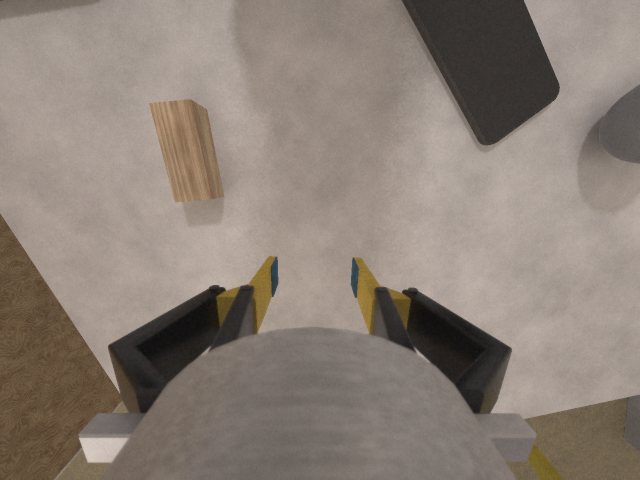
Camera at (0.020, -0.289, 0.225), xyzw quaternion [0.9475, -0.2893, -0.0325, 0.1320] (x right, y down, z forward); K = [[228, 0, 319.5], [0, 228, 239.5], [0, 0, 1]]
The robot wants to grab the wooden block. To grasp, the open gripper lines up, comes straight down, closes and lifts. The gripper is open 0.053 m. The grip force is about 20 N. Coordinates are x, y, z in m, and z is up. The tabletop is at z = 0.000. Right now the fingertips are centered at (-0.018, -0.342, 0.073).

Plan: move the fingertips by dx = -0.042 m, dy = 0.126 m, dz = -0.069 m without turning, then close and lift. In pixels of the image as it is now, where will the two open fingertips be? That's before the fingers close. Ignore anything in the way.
(170, 158) and (228, 159)

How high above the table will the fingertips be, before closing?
0.004 m

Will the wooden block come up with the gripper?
Yes

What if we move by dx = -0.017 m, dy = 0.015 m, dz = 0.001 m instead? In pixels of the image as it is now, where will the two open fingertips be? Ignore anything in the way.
(245, 267) and (320, 268)

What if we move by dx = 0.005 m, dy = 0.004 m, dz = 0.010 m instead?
(278, 268) and (357, 269)
